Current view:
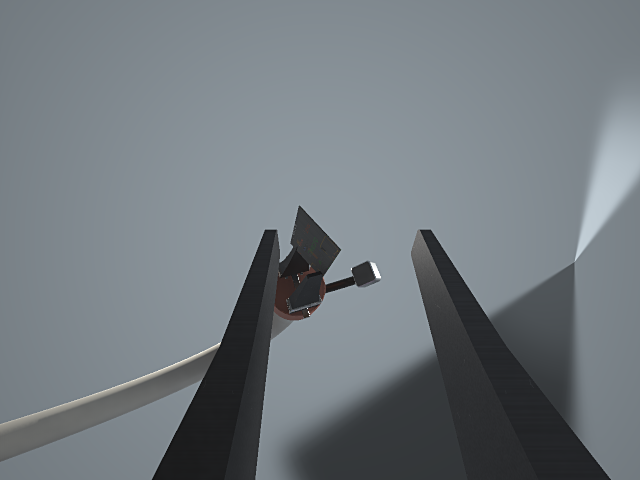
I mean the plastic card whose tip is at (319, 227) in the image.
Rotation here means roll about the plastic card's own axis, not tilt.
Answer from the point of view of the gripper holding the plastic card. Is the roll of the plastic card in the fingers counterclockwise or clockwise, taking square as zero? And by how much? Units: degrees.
Clockwise, 25 deg

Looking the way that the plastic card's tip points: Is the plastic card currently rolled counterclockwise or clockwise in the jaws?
Clockwise
